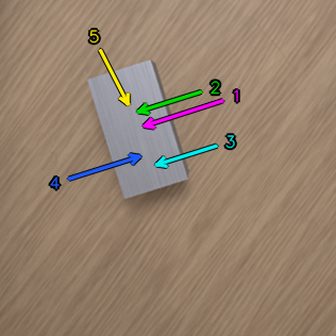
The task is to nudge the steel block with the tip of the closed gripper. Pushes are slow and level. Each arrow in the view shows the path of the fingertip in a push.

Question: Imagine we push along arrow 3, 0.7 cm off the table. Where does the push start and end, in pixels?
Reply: From [216, 146] to [156, 164]

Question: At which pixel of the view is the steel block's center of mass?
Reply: [140, 127]

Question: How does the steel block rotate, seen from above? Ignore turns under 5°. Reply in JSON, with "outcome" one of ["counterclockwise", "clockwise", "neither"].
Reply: {"outcome": "clockwise"}
